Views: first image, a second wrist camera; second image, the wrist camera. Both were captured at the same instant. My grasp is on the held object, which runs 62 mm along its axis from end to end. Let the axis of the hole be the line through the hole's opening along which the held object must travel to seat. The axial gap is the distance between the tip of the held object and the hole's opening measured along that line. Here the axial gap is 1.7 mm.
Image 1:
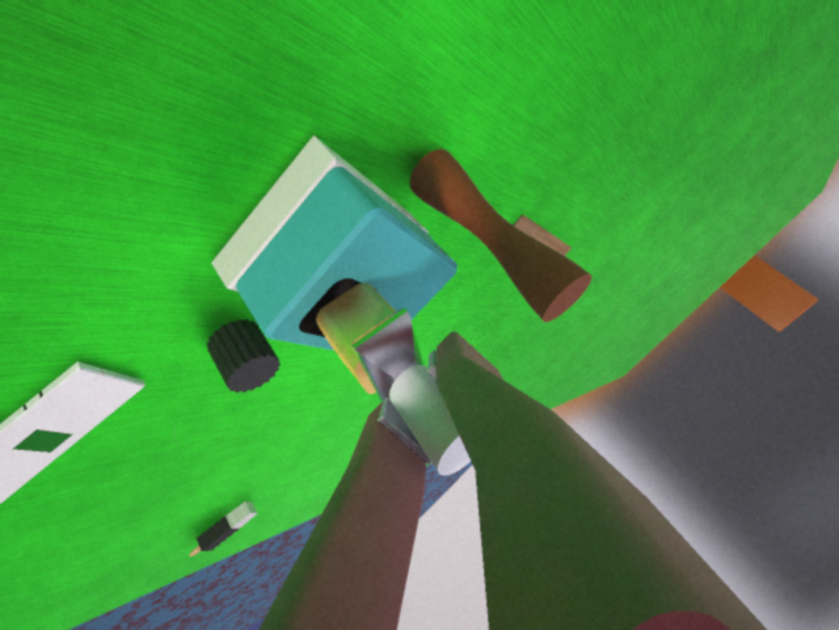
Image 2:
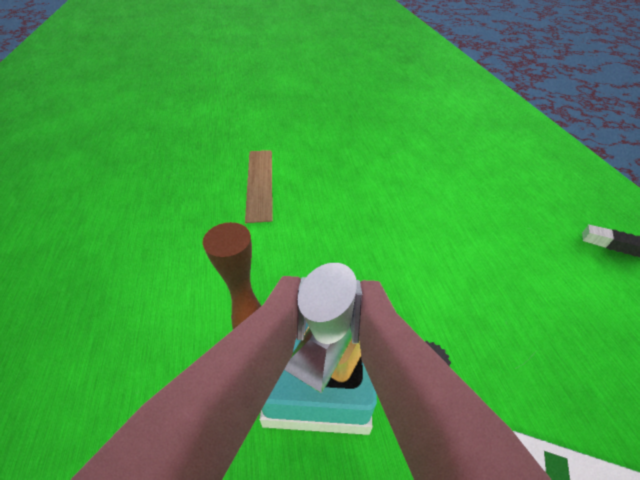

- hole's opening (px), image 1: (340, 310)
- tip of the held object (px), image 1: (348, 314)
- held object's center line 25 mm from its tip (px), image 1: (389, 361)
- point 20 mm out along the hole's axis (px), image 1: (371, 352)
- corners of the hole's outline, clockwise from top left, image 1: (341, 273), (383, 291), (338, 340), (291, 330)
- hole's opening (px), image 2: (336, 361)
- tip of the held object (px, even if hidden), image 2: (336, 353)
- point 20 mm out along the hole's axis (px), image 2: (338, 342)
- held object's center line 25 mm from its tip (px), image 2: (333, 333)
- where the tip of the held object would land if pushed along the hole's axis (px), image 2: (335, 355)
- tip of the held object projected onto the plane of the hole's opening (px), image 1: (346, 310)

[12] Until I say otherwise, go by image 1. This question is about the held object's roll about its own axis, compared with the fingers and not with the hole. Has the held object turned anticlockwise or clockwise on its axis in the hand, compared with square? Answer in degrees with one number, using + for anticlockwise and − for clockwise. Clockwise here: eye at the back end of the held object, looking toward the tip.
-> -28

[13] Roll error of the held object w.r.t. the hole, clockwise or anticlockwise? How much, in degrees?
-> 28° clockwise

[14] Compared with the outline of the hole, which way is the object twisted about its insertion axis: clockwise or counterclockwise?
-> It's twisted clockwise.

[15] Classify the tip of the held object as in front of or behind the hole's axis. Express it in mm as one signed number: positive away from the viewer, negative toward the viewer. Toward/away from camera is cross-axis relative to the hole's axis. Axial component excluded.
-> 2.9

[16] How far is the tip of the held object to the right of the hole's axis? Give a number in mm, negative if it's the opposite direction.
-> 1.6

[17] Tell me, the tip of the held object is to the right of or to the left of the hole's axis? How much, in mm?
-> 1.6 mm right

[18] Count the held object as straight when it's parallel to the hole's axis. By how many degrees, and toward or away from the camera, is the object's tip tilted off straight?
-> 7 degrees, away from the camera.
